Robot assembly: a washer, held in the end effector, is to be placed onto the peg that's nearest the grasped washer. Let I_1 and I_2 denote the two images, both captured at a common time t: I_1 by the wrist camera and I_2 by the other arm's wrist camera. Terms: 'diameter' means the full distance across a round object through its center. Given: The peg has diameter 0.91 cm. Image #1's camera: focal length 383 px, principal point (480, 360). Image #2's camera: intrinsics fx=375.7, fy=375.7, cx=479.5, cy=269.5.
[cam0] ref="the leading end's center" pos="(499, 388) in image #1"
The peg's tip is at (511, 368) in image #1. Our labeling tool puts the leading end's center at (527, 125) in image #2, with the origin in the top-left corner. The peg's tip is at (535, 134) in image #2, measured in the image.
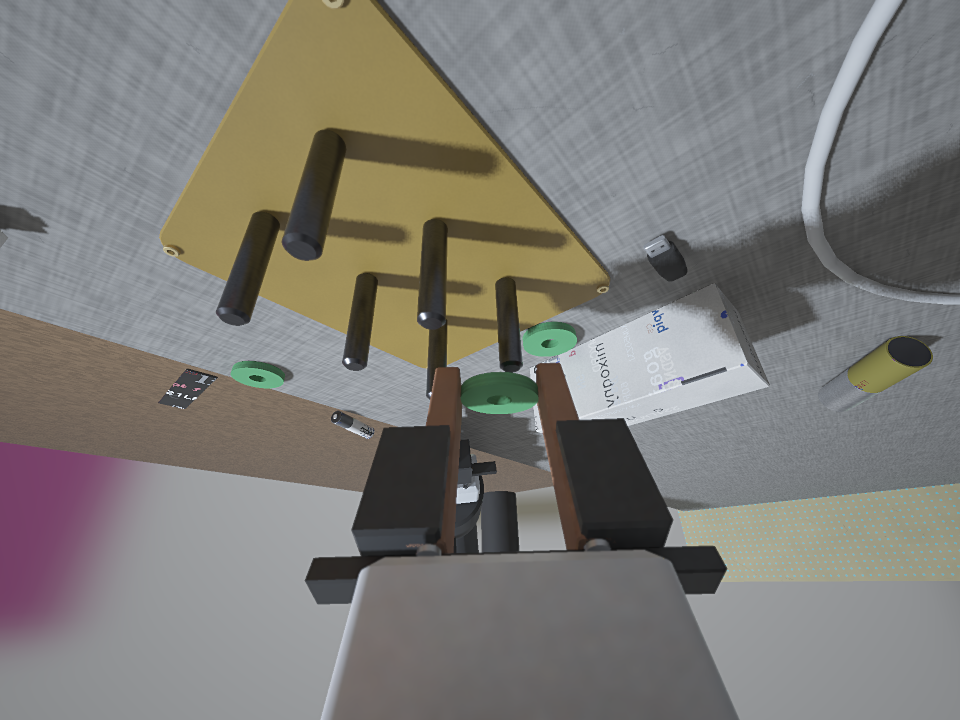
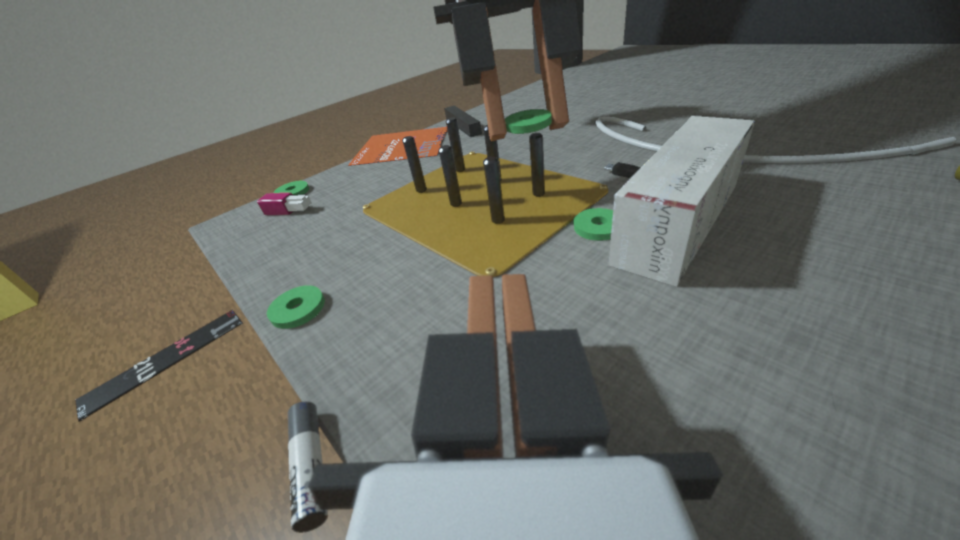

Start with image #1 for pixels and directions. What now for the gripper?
Swing the washer's rear end 2° to the right, pivoting on its leading end. Move the washer 5.2 mm to the right and 1.6 mm toward the viewer. Then push it straight on.
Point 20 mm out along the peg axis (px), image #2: (534, 101)
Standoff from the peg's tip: 7.3 mm
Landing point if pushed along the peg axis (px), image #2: (528, 136)
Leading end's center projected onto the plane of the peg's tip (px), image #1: (498, 371)
